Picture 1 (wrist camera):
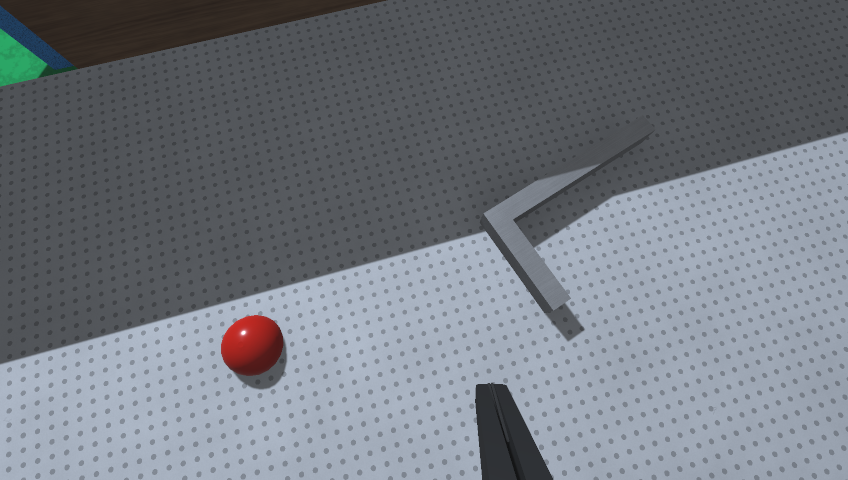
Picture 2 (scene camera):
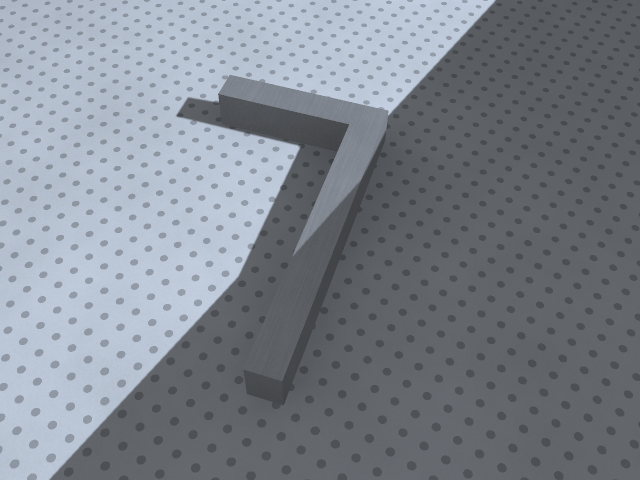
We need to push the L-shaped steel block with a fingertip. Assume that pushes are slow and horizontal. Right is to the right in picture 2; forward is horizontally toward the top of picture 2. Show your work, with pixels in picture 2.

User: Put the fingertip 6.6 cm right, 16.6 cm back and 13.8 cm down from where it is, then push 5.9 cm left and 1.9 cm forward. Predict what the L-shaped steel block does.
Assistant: Center of mass: (312, 195)
Path: (437, 248) to (295, 212)
Looking along the push, its line passes 1.1 cm left of the center of mass.
Pushing on the left turns it clockwise.
Answer: It slides, and turns clockwise by about 20° (seen from above).
